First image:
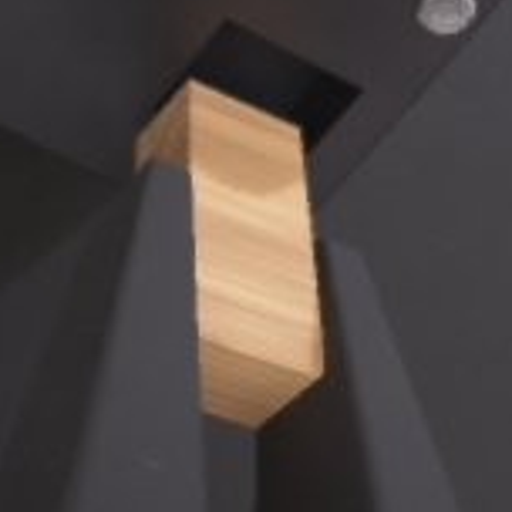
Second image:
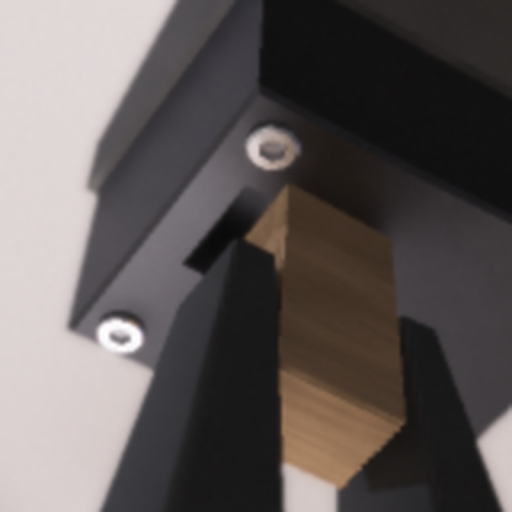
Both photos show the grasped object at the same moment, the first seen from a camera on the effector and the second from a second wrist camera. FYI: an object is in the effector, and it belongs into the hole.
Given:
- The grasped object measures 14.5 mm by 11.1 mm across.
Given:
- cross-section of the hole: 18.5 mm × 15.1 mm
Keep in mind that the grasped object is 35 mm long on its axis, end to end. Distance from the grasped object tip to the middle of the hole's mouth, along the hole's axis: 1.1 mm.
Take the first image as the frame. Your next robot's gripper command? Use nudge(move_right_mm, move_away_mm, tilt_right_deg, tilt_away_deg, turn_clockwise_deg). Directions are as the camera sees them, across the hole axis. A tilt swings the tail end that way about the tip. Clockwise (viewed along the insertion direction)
nudge(4.6, -3.5, -1, -6, 0)
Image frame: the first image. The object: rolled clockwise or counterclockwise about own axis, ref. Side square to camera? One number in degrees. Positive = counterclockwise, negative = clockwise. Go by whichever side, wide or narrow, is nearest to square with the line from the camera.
-34
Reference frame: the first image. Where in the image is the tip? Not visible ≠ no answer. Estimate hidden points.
(217, 131)
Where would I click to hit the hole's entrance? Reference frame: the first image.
(258, 100)
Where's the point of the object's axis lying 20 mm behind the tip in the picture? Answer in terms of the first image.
(222, 264)
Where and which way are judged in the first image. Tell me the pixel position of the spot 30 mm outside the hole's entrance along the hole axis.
(266, 284)
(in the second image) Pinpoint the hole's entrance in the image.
(277, 258)
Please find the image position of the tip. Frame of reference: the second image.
(314, 241)
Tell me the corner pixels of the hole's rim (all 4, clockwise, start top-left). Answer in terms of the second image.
(245, 185), (374, 249), (307, 324), (181, 264)
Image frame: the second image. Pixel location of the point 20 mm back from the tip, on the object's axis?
(312, 339)
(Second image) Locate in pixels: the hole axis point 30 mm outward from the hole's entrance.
(273, 435)
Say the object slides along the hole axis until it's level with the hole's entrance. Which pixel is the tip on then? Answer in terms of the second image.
(314, 235)
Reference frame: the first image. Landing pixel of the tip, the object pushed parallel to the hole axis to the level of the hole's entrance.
(217, 126)
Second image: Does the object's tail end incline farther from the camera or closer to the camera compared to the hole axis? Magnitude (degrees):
6° closer
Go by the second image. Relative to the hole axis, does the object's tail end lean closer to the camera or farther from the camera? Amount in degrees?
6° closer
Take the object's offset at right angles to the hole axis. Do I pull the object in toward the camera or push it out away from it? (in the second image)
Push it out away from the camera, 4 mm.
